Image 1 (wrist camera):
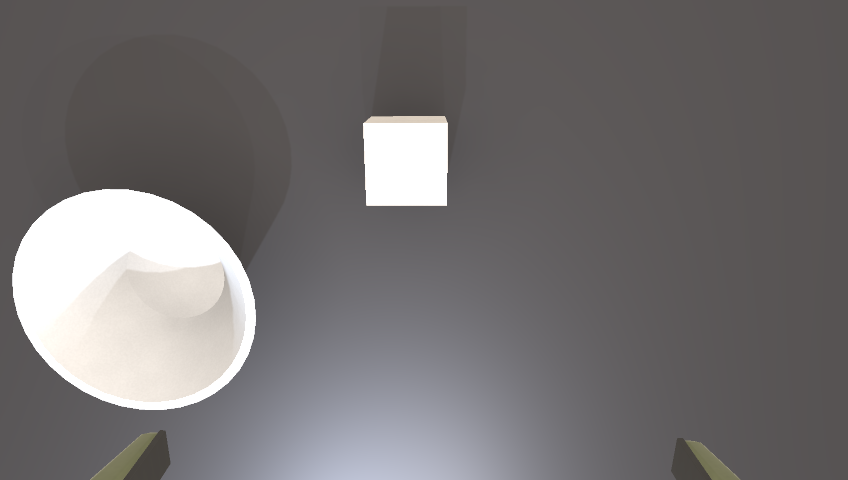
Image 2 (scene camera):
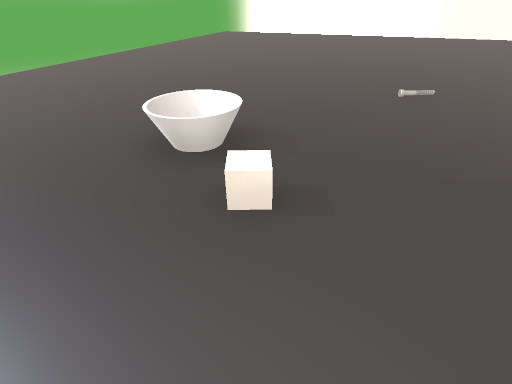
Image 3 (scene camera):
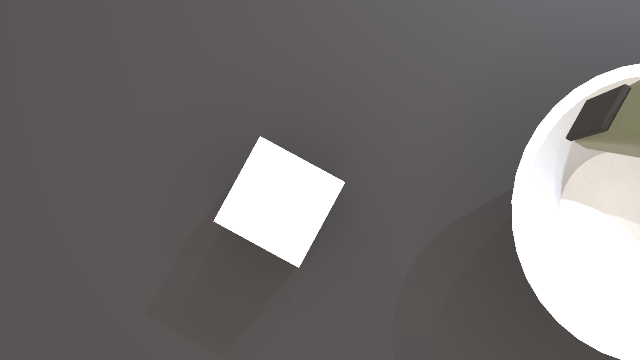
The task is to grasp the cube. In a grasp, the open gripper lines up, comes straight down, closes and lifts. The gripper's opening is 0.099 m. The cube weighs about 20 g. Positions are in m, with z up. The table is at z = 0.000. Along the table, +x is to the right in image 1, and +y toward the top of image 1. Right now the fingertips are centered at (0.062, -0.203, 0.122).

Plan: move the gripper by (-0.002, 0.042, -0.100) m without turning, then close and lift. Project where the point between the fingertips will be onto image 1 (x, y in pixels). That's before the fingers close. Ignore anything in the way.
(417, 157)

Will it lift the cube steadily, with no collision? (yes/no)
yes

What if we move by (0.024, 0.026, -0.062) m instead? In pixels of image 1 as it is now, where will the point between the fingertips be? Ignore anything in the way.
(504, 230)

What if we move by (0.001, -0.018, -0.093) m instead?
(427, 320)

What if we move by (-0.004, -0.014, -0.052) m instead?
(409, 370)

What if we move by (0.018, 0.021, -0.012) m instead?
(511, 327)

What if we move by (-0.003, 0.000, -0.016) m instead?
(406, 402)

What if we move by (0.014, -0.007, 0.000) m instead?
(493, 477)

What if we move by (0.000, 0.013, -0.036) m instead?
(422, 313)
